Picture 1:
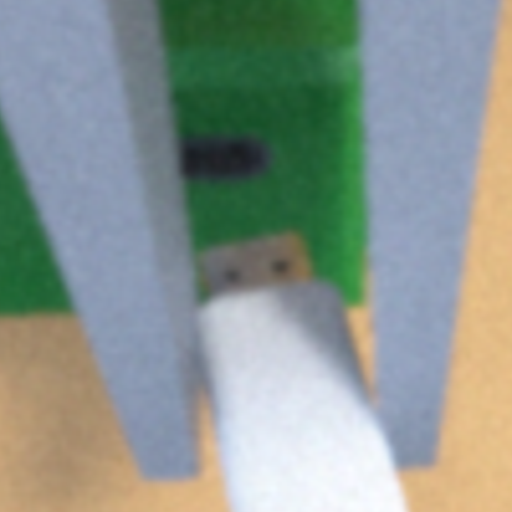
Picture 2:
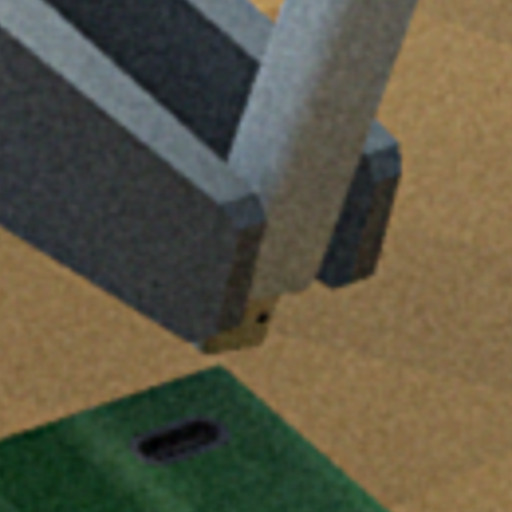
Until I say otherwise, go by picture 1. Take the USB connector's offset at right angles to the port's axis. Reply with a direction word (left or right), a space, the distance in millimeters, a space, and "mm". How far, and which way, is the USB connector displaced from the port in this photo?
right 3 mm
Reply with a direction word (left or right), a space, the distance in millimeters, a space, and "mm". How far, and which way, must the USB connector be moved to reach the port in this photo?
left 3 mm
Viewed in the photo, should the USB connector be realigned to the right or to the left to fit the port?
Left
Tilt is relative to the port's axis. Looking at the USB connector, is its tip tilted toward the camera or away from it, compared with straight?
away
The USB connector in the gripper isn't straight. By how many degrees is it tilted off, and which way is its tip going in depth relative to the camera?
2°, tip away from the camera
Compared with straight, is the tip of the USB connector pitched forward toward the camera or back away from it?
The tip is pitched back away from the camera.
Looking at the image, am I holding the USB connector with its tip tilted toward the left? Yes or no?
Yes
